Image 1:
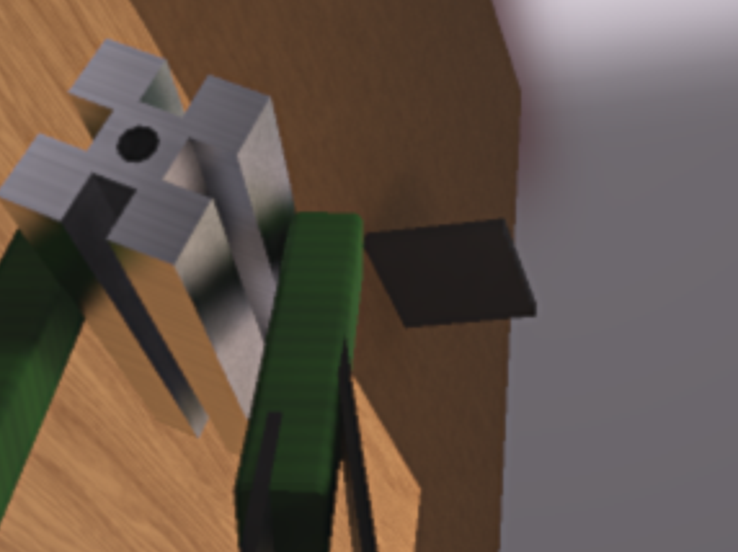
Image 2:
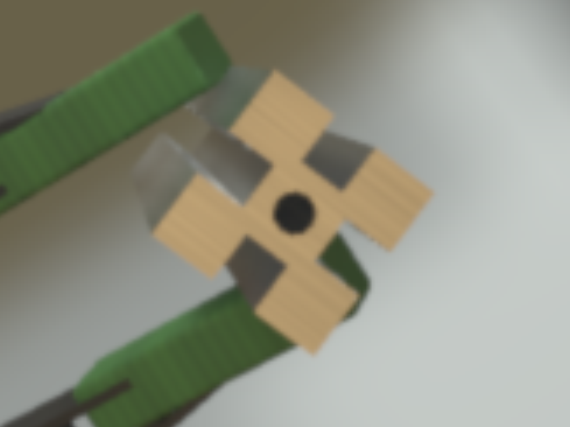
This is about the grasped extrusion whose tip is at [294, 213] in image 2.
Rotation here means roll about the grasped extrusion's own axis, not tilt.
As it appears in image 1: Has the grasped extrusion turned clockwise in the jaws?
Yes

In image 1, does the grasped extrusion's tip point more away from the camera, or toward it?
Away
